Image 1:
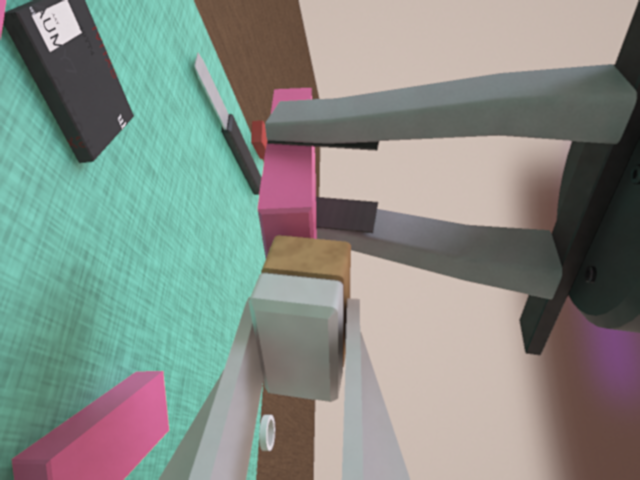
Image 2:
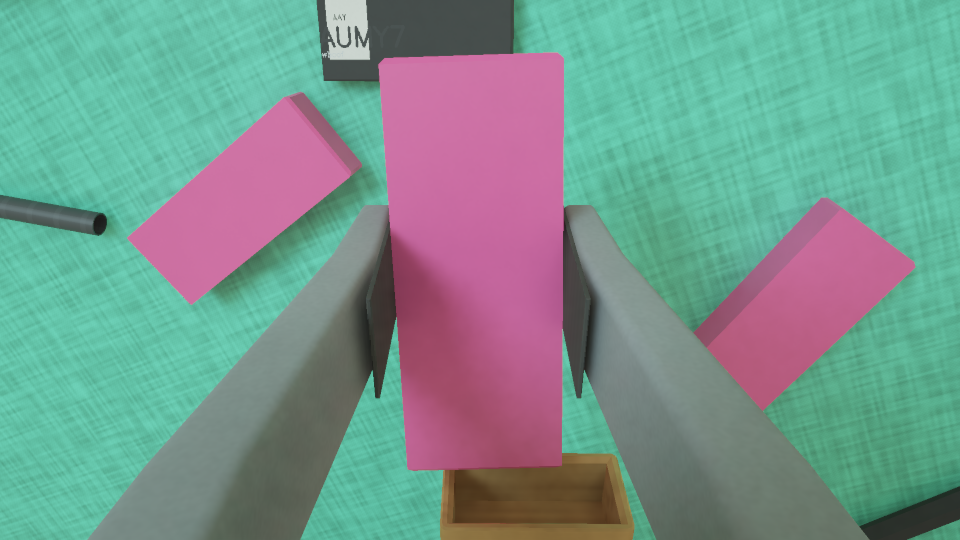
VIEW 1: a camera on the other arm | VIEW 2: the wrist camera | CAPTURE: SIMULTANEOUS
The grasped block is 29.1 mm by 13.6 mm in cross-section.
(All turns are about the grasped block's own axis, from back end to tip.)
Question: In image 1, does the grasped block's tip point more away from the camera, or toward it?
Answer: toward
